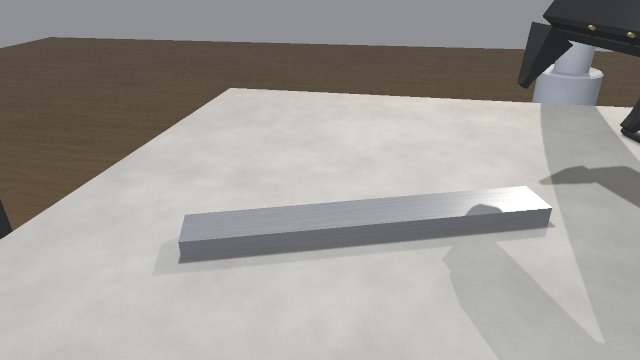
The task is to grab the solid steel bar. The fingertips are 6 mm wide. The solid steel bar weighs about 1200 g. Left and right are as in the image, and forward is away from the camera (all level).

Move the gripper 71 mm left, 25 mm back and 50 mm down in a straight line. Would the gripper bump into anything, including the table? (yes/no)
no
